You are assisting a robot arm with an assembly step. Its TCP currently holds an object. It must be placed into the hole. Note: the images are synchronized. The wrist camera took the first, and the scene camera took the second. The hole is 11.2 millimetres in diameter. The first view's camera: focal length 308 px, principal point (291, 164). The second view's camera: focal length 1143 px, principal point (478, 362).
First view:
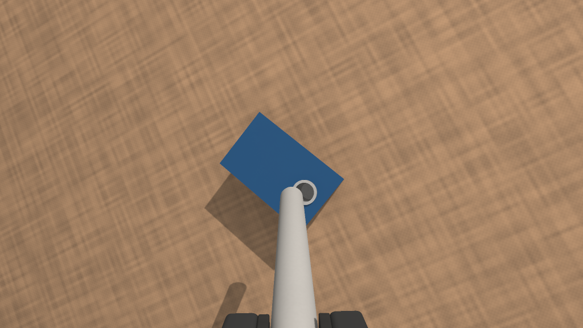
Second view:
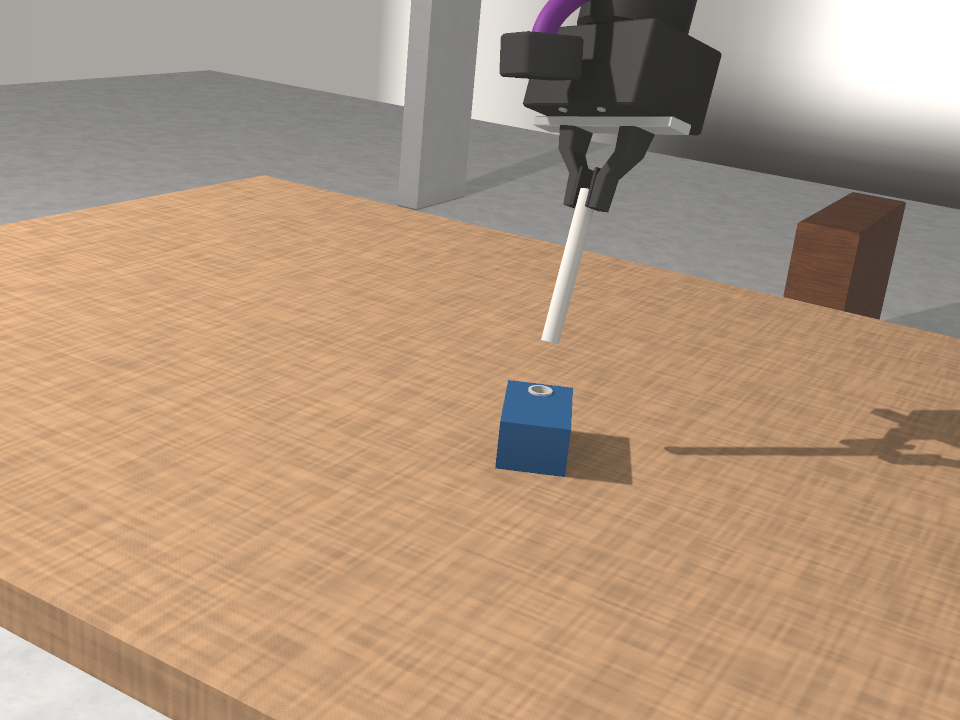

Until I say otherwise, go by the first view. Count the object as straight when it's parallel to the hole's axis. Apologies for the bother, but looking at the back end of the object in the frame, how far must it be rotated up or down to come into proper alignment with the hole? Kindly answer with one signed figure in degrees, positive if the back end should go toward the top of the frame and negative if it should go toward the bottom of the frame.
+18°

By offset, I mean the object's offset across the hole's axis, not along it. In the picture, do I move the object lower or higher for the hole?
Move it higher in the picture.

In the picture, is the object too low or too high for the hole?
It's too low in the picture.

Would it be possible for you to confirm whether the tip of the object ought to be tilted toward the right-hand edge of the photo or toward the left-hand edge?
It ought to be tilted toward the right-hand edge.

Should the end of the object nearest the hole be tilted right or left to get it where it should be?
right
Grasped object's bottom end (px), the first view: (291, 197)
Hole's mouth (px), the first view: (304, 192)
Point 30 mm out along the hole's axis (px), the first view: (296, 194)
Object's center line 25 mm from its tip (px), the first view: (292, 220)
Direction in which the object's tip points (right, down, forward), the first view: [-0.01, -0.26, 0.96]
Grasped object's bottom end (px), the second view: (549, 342)
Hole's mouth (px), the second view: (540, 389)
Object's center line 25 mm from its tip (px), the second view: (560, 300)
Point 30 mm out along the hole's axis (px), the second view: (546, 342)
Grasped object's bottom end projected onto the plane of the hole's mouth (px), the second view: (544, 390)
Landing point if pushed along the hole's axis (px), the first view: (300, 194)
